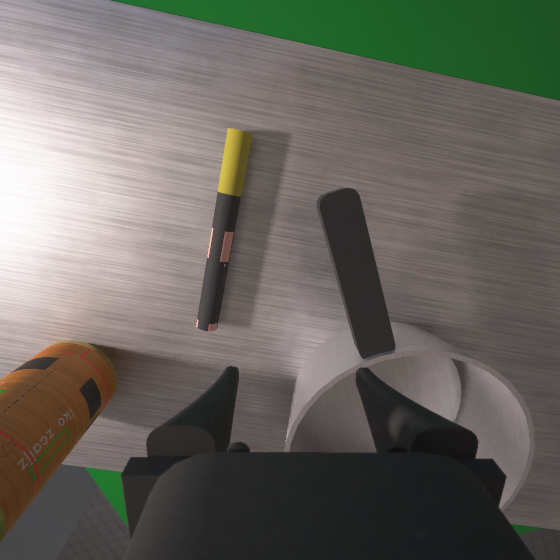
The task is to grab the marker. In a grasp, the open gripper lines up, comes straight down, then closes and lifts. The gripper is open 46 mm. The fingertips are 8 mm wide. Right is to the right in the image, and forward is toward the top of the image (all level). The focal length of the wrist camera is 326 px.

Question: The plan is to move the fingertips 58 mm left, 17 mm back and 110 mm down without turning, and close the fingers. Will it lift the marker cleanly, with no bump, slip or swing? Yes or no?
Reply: No
